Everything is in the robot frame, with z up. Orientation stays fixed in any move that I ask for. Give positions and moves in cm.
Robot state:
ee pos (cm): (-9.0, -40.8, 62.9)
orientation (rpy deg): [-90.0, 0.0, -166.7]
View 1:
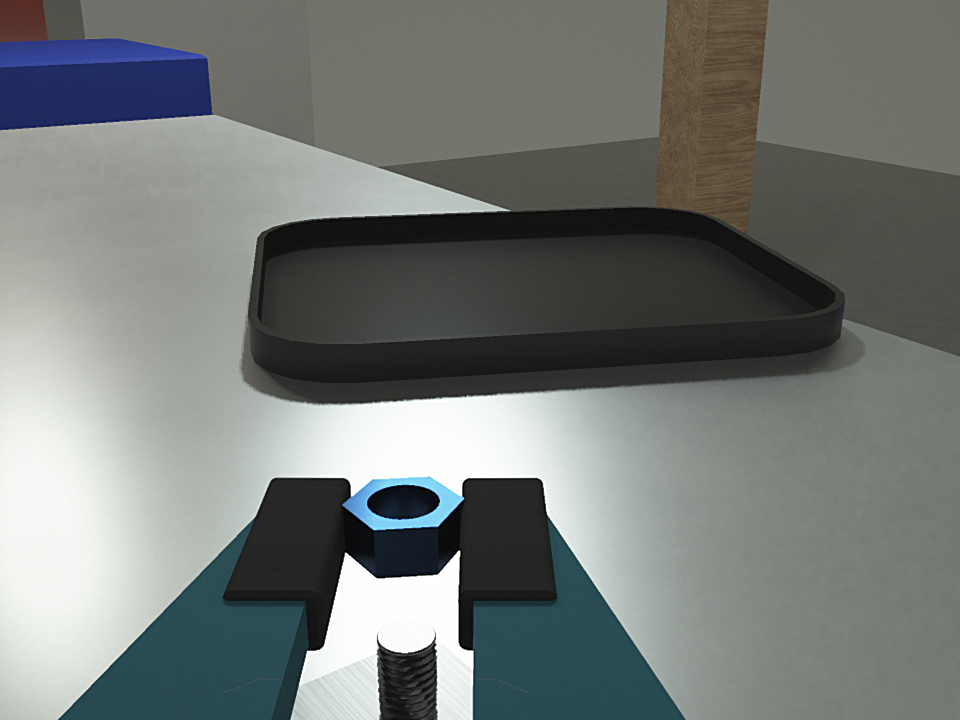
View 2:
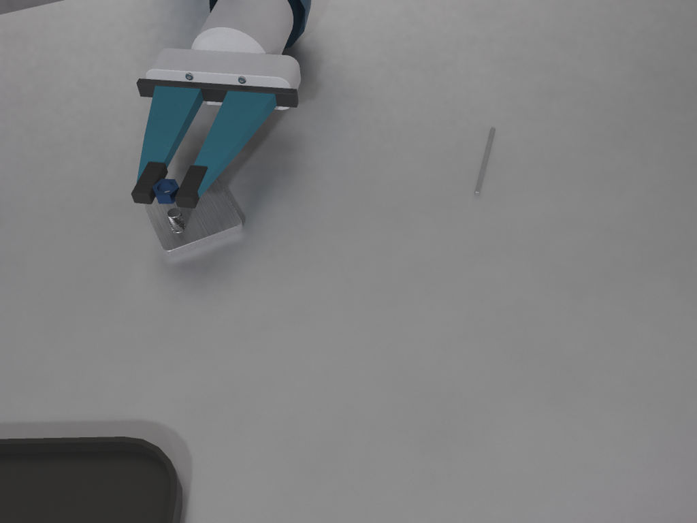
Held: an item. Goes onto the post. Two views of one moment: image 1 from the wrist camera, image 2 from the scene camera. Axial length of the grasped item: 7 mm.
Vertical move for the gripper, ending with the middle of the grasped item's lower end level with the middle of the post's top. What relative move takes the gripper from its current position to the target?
(0.0, 0.0, -1.2)
